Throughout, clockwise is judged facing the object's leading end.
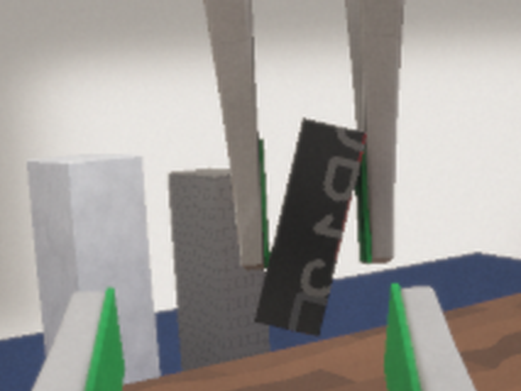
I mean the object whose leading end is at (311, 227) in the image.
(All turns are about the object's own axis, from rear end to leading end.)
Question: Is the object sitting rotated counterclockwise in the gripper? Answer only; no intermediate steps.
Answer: No

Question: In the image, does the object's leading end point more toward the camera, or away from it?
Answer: Toward

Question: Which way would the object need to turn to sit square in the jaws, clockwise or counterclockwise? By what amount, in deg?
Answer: Counterclockwise, 16°
